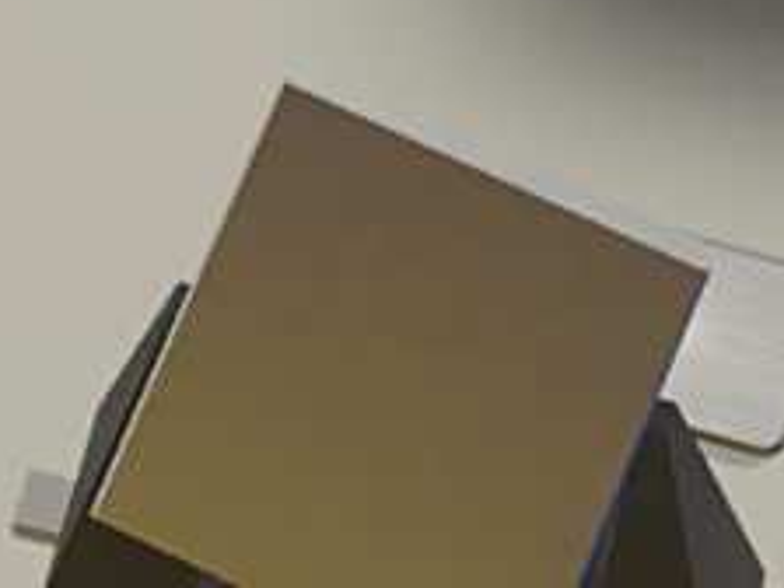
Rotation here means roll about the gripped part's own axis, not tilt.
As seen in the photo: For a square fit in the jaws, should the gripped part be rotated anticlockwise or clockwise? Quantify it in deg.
11° anticlockwise

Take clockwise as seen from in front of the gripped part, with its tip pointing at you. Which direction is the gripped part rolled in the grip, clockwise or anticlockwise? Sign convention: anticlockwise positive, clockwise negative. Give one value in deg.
-11
